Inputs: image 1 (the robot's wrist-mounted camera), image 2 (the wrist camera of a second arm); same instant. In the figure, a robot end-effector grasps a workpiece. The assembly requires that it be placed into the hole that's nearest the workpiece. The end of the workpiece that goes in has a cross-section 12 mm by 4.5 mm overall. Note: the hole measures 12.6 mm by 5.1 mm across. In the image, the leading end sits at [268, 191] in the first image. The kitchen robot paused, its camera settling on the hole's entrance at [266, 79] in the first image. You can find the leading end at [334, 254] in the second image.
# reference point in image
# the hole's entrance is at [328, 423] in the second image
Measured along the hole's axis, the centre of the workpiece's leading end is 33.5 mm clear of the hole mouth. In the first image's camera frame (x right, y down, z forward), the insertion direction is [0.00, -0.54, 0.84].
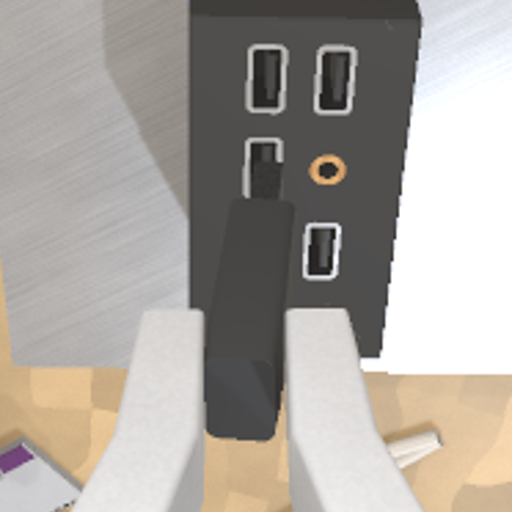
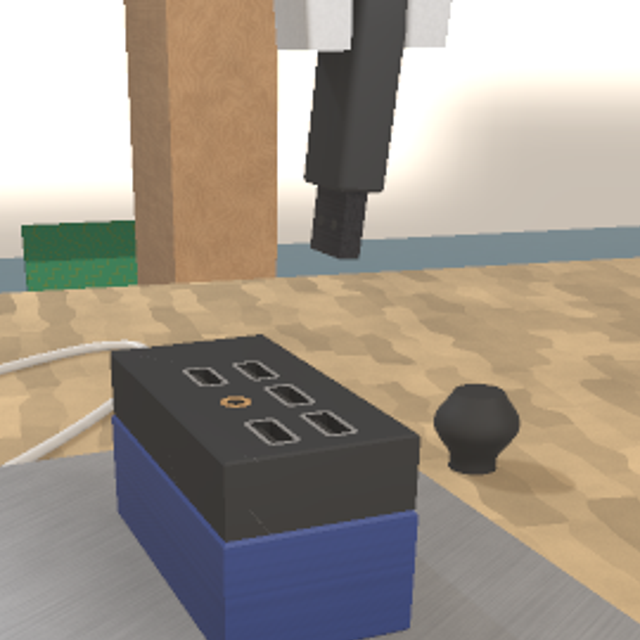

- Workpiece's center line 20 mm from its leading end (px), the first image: [257, 273]
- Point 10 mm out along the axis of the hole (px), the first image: [267, 108]
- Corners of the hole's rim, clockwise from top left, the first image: [253, 49], [282, 49], [279, 109], [251, 108]
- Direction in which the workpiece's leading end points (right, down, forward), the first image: [0.10, -0.54, 0.84]
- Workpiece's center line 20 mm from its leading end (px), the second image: [348, 140]
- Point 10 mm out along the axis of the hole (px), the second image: [329, 375]
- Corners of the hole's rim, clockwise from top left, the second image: [303, 415], [326, 412], [353, 431], [330, 435]
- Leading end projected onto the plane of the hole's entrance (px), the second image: [328, 422]
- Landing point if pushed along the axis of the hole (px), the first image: [264, 82]
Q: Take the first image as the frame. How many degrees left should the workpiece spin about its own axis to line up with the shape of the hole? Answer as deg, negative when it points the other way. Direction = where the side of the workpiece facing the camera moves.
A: -2
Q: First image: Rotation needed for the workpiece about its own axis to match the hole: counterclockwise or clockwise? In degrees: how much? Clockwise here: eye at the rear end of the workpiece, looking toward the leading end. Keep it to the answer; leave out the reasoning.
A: 2° clockwise
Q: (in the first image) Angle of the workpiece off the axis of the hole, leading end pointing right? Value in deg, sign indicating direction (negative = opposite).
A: 6
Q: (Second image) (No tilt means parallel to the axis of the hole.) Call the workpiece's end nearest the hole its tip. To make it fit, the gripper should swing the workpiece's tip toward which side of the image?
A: Right
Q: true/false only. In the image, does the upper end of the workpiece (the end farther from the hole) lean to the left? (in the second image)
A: false
